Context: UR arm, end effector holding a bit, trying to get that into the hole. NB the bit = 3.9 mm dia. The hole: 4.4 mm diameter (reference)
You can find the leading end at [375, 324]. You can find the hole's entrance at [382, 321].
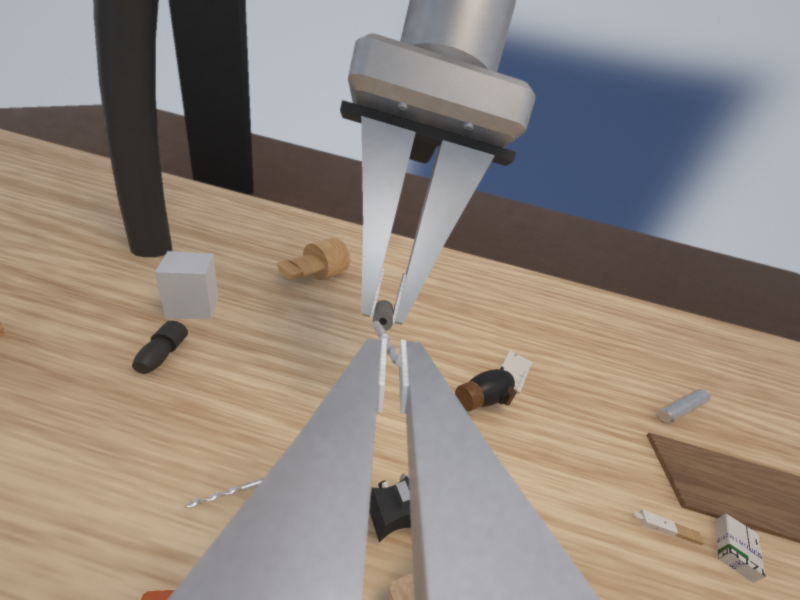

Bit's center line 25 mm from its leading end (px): [385, 339]
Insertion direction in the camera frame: [-0.02, -0.29, 0.96]
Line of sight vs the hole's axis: 21°
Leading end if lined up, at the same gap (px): [381, 342]
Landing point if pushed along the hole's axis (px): [378, 306]
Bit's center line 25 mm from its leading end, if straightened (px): [372, 347]
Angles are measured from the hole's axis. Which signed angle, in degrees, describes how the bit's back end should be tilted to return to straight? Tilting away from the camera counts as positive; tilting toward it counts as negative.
+8°
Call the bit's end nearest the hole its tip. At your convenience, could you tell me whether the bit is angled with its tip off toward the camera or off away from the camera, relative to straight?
Away
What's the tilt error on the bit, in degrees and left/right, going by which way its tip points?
11° left
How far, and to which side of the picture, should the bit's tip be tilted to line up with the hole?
11° to the right
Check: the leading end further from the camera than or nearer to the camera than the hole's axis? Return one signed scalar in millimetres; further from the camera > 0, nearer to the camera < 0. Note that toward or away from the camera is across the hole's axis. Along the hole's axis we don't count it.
-8.8
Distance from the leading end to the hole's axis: 9.4 mm
